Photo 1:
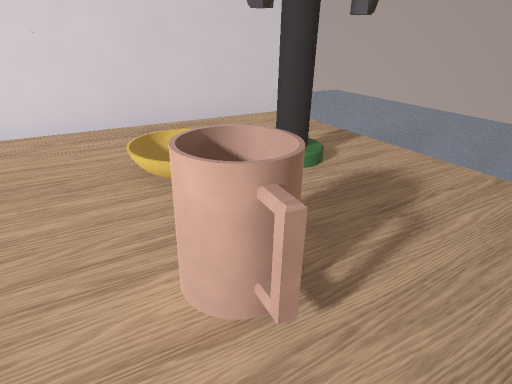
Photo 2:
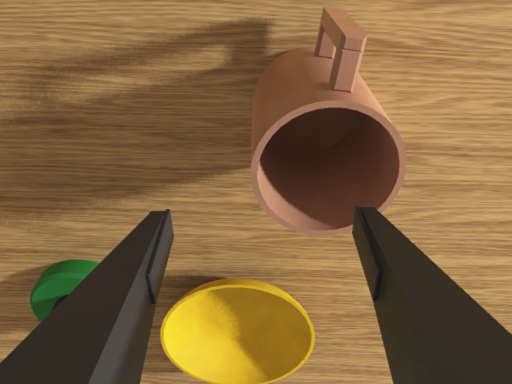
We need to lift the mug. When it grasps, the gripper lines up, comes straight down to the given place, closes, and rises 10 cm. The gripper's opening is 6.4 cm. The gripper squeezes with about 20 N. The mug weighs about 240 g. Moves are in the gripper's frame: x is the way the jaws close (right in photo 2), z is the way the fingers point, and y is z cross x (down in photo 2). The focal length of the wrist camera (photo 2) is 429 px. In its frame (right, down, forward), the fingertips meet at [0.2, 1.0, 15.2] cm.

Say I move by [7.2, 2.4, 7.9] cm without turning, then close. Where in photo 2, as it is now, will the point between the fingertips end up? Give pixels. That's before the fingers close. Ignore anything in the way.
[396, 167]

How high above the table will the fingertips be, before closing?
9.1 cm

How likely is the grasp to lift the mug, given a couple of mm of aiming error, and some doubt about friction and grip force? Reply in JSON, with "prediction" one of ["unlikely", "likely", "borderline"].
{"prediction": "likely"}
